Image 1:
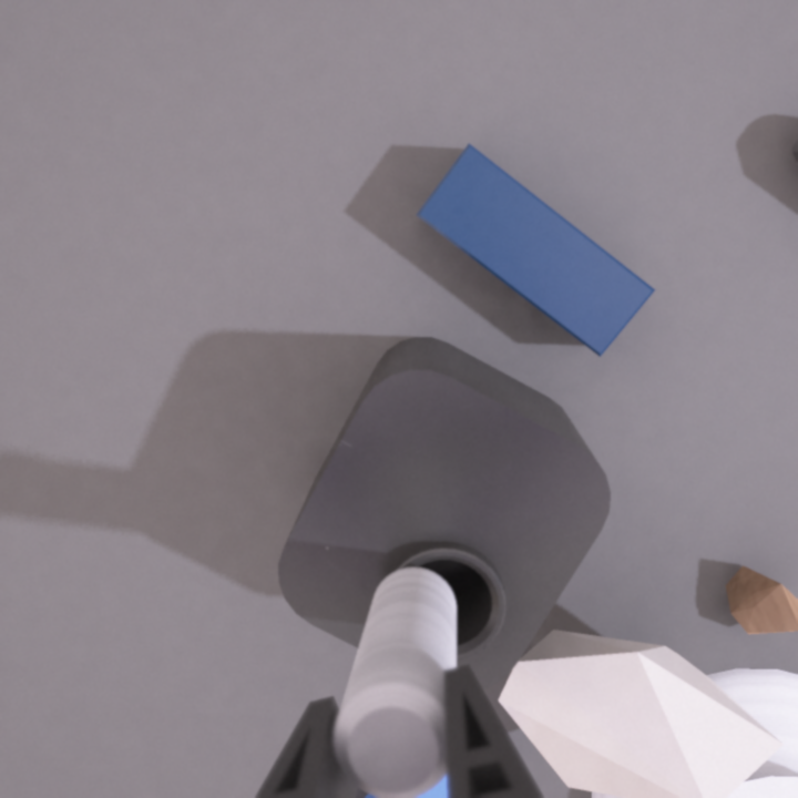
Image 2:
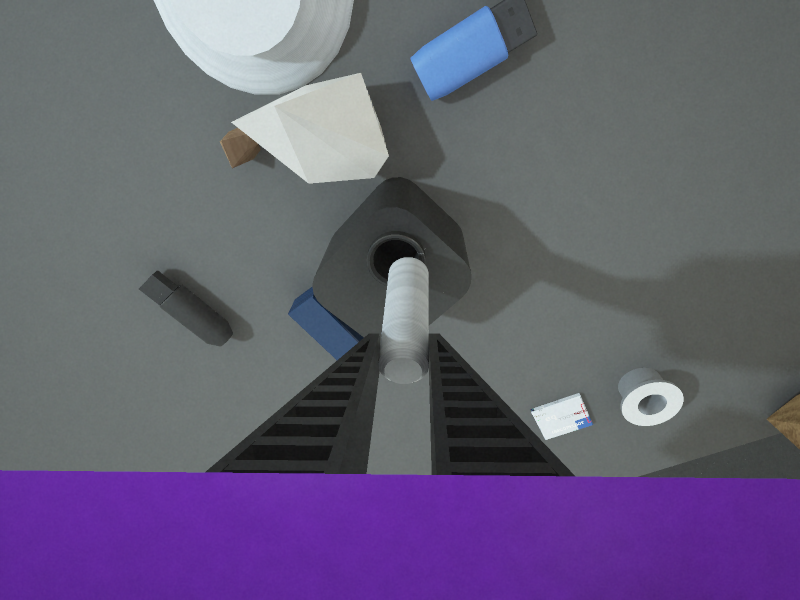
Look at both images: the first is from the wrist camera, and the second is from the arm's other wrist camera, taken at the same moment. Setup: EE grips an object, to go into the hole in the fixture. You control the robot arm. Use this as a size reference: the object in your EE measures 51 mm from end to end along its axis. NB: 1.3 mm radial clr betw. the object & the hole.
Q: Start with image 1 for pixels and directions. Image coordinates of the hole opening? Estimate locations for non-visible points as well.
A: (444, 606)

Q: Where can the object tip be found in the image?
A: (414, 604)

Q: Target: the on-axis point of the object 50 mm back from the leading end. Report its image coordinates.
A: (393, 745)

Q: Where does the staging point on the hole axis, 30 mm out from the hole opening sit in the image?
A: (446, 701)

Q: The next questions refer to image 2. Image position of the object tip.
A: (408, 271)

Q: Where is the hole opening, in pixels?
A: (396, 262)

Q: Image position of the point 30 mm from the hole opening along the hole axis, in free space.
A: (391, 303)

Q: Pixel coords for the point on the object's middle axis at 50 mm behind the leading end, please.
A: (403, 368)

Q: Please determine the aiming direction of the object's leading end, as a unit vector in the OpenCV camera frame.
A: [0.04, -0.61, 0.79]

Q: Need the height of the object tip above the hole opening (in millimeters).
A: 1.9 mm

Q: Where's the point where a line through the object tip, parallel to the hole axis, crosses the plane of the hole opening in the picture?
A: (408, 268)

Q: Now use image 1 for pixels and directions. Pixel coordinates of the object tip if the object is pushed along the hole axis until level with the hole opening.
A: (415, 599)

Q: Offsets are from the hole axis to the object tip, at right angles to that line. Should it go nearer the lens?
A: No

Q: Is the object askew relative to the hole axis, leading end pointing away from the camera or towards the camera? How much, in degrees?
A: away, 7°

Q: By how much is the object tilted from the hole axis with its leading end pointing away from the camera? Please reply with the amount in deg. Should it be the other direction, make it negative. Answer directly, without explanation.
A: 7

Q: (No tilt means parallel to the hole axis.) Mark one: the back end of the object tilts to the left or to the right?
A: left

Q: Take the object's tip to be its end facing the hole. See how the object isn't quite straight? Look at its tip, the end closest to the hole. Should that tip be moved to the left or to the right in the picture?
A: Left
